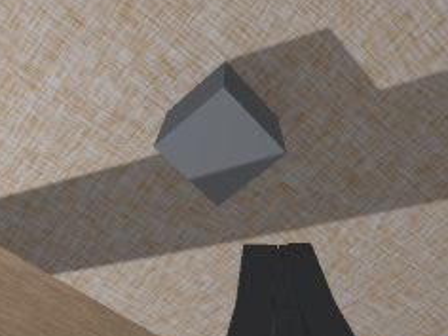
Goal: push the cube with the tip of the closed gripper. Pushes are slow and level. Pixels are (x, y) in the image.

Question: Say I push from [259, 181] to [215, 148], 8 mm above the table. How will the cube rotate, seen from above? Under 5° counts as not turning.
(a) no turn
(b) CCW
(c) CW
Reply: c

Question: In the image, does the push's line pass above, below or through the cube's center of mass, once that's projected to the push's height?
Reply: Below it

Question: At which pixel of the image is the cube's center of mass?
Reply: [221, 131]
